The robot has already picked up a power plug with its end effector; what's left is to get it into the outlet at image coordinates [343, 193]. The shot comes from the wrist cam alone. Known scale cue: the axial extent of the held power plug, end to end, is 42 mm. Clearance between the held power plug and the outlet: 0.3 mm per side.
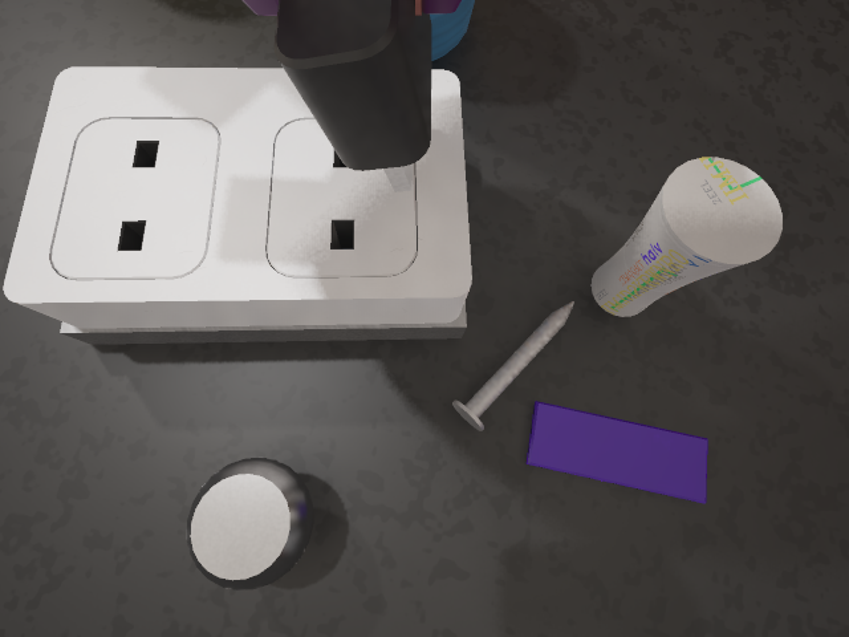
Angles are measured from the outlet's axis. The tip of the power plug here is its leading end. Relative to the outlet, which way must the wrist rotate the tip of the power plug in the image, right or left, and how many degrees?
Left, 13.8 degrees

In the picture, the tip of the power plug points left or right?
right

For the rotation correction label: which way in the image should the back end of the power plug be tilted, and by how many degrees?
Right, 13.8°

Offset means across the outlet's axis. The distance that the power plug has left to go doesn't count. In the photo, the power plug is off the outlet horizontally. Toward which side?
The right side

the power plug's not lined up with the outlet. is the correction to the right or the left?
to the left

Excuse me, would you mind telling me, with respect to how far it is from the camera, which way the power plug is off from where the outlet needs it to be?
Too far from the camera

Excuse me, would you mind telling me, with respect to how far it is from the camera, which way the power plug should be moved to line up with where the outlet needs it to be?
Nearer the camera

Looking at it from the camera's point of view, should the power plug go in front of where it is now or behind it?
front

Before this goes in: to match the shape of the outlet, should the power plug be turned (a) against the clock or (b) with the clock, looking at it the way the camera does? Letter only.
a

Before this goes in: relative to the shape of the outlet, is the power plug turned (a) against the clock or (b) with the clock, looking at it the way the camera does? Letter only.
b
